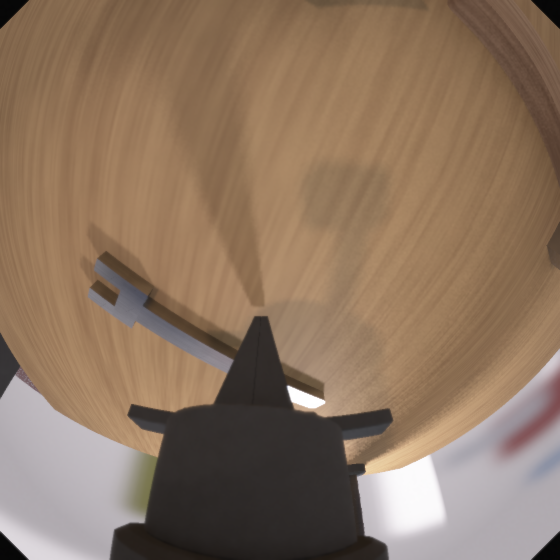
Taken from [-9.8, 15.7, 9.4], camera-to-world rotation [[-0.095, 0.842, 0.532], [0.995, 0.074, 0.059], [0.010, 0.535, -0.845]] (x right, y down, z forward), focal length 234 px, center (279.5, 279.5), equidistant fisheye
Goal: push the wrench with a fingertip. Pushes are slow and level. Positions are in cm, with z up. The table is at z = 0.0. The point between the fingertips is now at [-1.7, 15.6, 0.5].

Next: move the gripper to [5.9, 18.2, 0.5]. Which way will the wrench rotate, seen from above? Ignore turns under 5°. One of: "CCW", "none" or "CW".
CW

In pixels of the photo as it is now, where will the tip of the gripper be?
[292, 395]

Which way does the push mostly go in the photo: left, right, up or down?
down

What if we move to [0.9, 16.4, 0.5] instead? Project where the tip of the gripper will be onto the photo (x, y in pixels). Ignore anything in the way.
[272, 353]
